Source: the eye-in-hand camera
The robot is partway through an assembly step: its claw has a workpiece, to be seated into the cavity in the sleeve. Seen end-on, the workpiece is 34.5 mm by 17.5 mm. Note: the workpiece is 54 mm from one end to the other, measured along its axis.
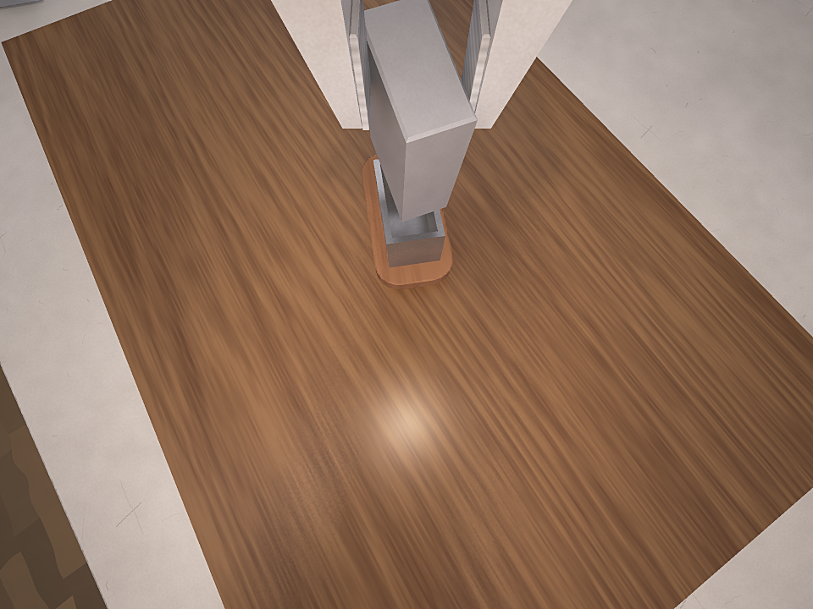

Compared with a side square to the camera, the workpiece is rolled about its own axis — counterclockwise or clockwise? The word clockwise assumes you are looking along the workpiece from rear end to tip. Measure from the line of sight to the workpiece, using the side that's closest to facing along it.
Counterclockwise

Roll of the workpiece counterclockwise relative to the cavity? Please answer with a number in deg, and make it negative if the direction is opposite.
+11.1

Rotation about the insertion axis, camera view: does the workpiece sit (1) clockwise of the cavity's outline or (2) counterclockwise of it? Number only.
2

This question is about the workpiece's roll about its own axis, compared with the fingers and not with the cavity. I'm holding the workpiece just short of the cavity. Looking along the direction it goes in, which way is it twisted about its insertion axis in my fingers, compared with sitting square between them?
Counterclockwise

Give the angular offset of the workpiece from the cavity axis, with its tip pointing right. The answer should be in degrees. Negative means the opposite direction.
-1.8

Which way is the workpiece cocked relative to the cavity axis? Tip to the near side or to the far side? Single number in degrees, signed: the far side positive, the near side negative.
+11.1

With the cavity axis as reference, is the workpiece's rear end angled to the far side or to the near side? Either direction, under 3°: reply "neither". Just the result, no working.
Near side

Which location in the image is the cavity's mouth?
(407, 196)

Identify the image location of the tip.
(408, 173)

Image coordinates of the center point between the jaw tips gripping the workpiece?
(416, 105)

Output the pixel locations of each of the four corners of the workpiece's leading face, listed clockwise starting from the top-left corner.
(373, 140), (413, 128), (443, 206), (403, 220)

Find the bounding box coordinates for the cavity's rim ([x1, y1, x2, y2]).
[379, 158, 437, 237]

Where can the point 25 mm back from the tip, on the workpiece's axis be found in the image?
(411, 135)

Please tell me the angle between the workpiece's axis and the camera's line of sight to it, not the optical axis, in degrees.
26.3

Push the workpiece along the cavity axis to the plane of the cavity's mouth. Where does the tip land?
(408, 196)
